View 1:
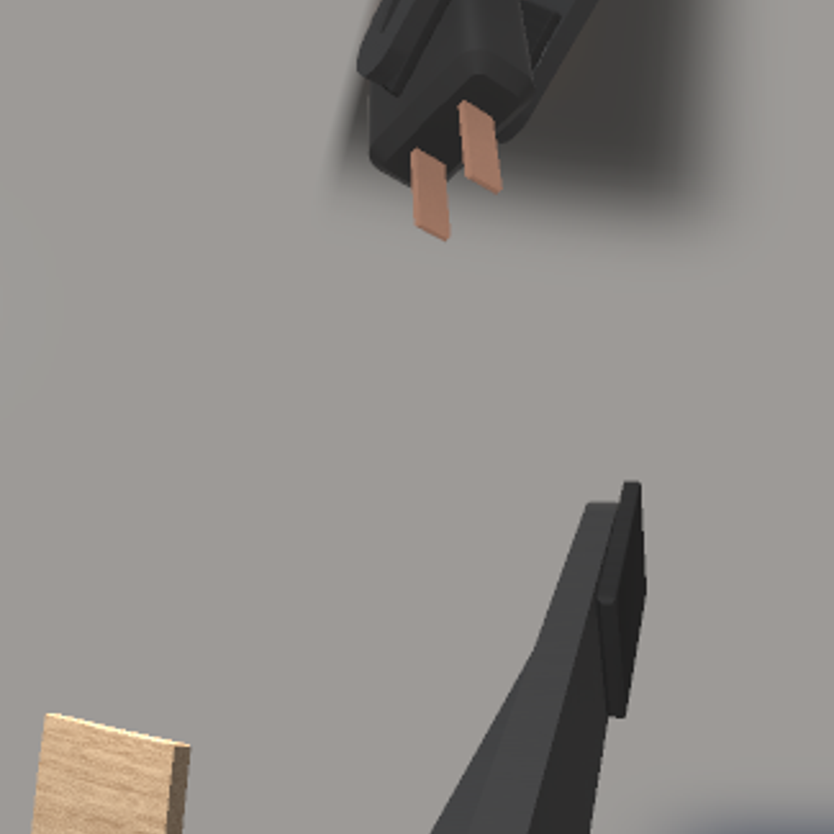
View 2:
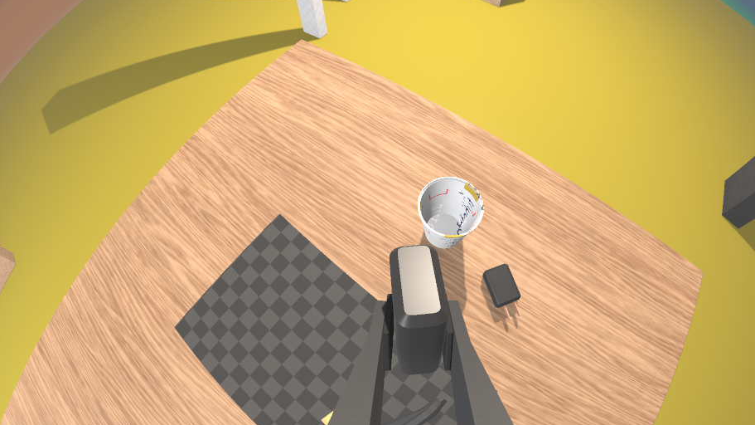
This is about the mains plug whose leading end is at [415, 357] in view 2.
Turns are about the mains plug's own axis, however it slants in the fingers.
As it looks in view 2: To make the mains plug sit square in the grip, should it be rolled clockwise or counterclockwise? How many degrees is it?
clockwise, 6°
